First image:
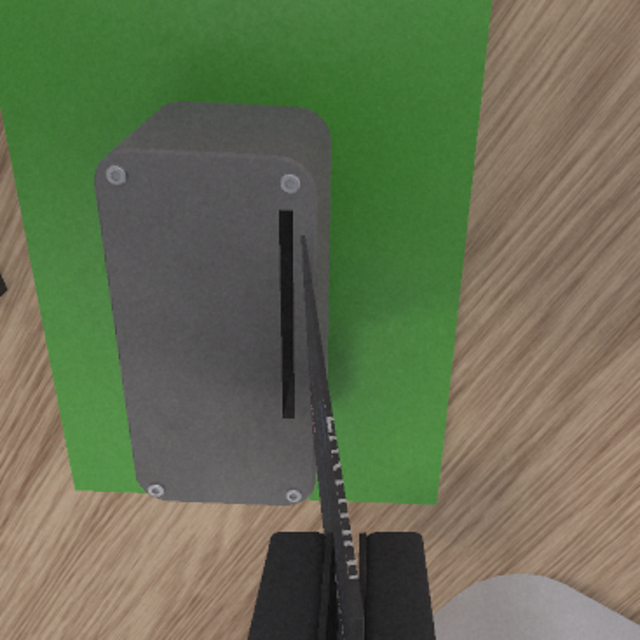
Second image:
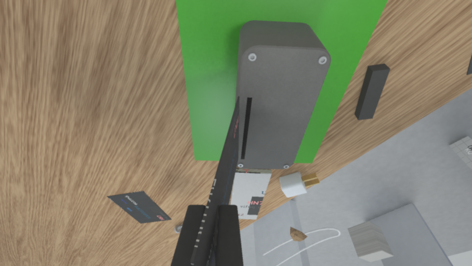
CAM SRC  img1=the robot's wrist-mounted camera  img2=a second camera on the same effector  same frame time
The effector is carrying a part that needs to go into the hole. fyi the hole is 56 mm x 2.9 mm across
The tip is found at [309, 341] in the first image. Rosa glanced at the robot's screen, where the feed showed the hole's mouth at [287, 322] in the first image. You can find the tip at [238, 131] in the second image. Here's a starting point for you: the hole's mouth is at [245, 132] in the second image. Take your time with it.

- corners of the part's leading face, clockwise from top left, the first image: [301, 240], [305, 240], [315, 428], [312, 429]
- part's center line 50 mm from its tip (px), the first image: [331, 519]
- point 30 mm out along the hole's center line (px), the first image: [265, 410]
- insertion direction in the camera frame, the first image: [0.01, -0.42, 0.91]
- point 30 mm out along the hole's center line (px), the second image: [247, 168]
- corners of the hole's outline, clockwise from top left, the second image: [247, 97], [252, 97], [244, 159], [240, 159]
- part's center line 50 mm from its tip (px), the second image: [221, 199]
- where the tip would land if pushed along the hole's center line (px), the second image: [238, 128]
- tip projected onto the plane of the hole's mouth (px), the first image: [310, 335]

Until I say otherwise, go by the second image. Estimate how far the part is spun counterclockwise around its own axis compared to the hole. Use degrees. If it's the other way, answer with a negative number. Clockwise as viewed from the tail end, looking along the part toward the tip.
+3

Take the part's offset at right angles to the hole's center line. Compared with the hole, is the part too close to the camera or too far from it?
Too close

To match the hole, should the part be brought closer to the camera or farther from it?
Farther

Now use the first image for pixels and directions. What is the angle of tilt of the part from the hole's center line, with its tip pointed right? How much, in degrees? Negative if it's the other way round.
-10

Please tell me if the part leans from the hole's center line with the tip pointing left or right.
left
